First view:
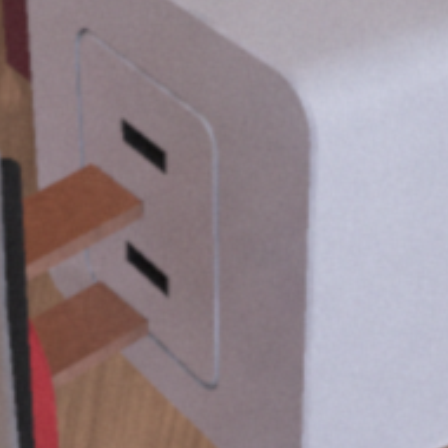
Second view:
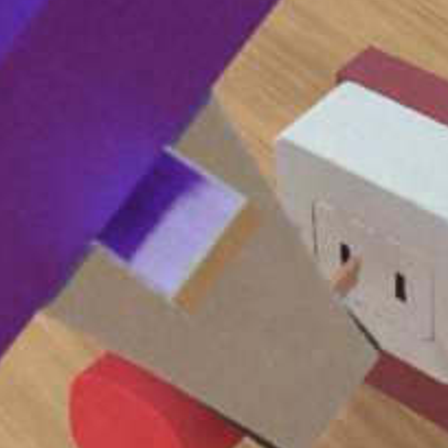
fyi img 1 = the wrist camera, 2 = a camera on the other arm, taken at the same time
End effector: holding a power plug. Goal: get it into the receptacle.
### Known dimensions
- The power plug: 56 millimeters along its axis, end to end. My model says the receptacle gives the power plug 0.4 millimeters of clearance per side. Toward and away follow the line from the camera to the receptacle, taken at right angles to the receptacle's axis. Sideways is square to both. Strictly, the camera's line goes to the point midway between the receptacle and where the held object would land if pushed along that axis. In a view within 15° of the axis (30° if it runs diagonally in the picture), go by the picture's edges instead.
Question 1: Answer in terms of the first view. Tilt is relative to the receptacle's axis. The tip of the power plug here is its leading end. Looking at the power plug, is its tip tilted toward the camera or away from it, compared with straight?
away
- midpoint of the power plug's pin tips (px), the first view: [124, 248]
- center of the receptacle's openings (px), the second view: [372, 272]
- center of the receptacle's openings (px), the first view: [145, 208]
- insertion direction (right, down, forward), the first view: [0.89, -0.28, 0.36]
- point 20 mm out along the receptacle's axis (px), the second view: [302, 338]

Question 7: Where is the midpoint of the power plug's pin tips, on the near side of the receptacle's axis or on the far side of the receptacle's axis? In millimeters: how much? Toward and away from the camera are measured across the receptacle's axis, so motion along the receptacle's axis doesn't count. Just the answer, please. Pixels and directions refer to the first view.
near side, 9.6 mm

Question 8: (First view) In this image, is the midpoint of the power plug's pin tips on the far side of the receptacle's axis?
no
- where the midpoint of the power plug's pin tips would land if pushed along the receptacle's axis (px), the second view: [353, 227]
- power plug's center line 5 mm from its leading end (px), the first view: [74, 275]
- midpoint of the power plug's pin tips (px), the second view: [327, 252]
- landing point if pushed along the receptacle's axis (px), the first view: [204, 218]
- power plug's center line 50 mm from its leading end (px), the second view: [149, 420]
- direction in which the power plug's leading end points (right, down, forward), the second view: [0.57, -0.50, 0.66]

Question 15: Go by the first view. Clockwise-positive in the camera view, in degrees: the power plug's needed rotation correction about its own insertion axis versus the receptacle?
-6°

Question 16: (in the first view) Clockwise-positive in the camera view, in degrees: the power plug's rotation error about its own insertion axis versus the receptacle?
6°
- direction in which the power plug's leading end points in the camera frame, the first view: [0.82, -0.41, 0.40]

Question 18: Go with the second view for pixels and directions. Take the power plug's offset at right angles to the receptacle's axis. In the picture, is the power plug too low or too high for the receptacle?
It's too high in the picture.

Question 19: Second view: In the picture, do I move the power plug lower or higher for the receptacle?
Move it lower in the picture.
